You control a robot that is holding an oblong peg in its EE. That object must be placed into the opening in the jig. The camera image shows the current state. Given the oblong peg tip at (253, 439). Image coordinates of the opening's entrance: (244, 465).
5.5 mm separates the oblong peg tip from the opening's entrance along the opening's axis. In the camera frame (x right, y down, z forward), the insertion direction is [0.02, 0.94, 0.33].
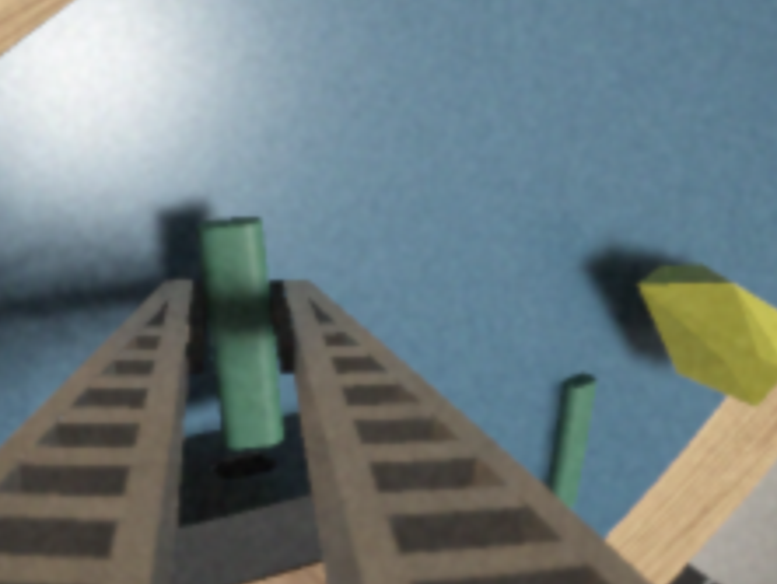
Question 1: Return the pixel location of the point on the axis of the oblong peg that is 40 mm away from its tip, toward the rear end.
(228, 224)

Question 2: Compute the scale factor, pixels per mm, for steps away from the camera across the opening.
2.9

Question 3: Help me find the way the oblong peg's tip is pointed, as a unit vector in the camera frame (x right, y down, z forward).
[0.12, 0.94, 0.31]

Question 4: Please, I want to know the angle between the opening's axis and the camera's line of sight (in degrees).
57.9 deg

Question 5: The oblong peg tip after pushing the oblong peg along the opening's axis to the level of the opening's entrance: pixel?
(253, 465)

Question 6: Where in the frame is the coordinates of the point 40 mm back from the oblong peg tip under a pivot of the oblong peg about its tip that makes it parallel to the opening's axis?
(254, 223)

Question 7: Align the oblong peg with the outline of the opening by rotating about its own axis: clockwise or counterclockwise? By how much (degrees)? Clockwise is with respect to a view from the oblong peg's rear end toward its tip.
counterclockwise, 22.5 deg

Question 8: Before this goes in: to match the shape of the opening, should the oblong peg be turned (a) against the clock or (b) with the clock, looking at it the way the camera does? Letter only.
a

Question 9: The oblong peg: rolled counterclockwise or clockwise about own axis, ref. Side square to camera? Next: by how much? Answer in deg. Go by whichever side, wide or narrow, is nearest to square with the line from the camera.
clockwise, 1.2 deg

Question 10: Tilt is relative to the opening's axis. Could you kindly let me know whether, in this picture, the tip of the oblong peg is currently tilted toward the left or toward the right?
The tip is tilted toward the right.

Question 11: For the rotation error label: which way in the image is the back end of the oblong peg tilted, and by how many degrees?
Left, 5.9°

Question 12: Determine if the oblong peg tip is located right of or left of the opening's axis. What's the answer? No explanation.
right
